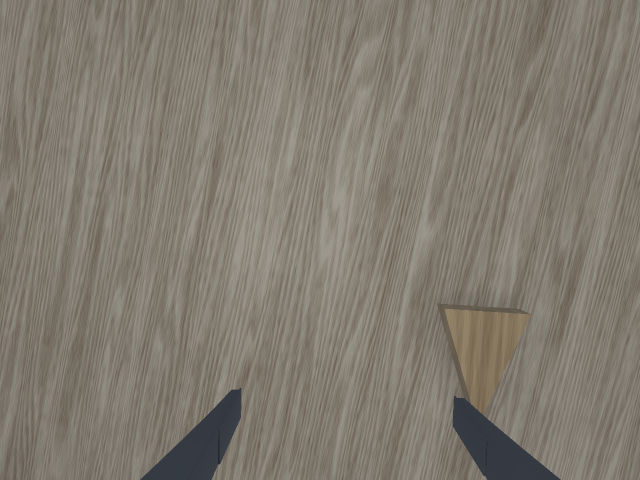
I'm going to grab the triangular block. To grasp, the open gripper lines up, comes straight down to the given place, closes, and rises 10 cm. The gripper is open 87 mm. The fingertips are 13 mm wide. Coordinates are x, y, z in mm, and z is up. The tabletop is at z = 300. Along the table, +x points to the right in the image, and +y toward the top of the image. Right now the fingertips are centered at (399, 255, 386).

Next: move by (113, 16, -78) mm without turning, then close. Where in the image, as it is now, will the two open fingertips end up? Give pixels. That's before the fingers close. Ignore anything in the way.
(449, 315) and (589, 319)

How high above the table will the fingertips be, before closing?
9 mm

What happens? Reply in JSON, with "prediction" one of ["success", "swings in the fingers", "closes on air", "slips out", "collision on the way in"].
{"prediction": "collision on the way in"}
